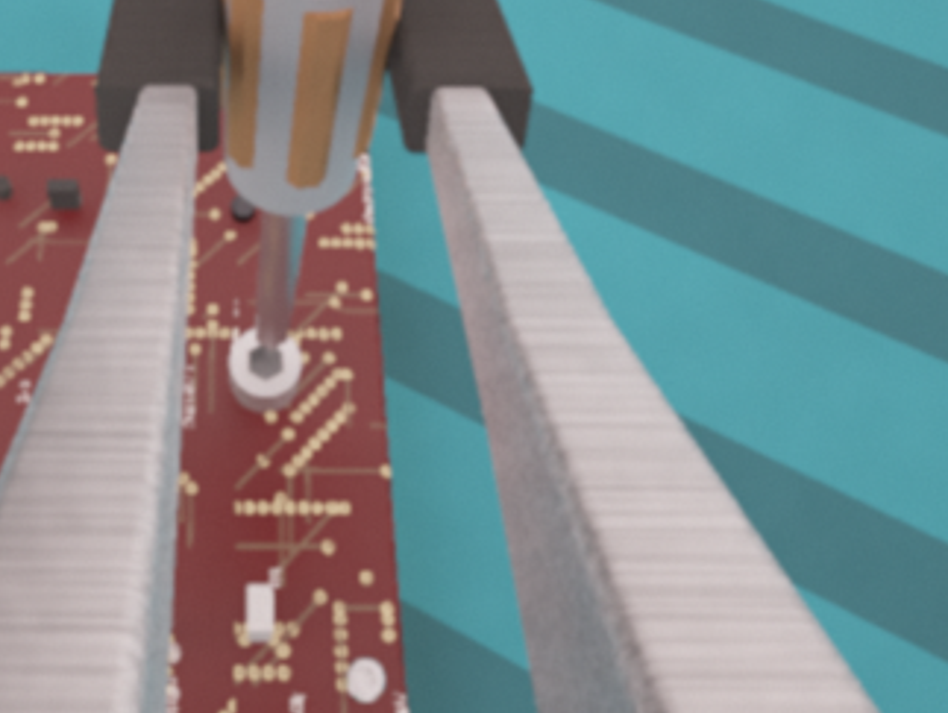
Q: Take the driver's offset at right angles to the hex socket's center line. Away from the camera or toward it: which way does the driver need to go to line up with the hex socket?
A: toward
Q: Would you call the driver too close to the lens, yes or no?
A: No
